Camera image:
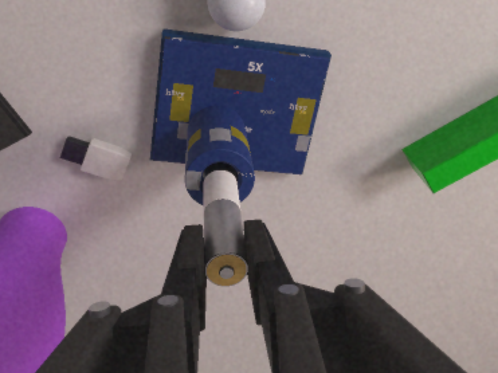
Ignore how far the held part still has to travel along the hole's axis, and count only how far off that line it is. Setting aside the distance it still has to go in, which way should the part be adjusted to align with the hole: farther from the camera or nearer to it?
Nearer

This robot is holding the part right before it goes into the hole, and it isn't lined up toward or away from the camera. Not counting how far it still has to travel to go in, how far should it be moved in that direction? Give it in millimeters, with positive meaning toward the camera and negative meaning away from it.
+1.7 mm

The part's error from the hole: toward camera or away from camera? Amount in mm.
Away from camera, 1.7 mm.
